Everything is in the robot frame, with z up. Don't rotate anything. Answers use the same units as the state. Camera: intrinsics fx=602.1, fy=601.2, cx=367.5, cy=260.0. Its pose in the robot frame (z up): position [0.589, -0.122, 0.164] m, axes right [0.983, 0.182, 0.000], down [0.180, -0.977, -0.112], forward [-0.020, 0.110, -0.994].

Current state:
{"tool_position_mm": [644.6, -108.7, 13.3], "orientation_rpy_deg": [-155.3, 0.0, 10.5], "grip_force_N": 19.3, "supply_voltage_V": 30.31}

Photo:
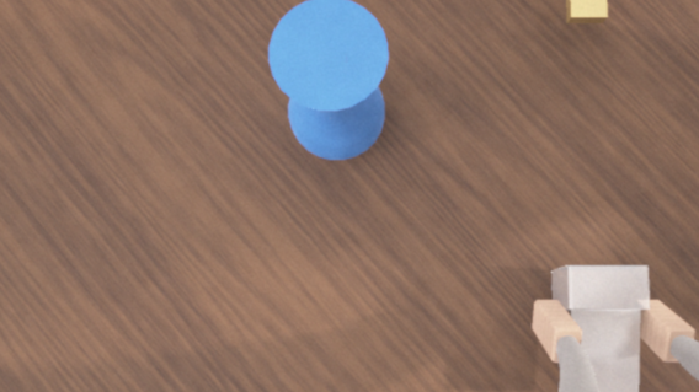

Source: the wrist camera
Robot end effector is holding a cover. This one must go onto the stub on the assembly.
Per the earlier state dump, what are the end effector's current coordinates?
[644.6, -108.7, 13.3]

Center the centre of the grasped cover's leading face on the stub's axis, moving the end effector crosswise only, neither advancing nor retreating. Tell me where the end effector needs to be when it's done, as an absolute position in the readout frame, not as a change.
[644.6, -108.7, 13.2]
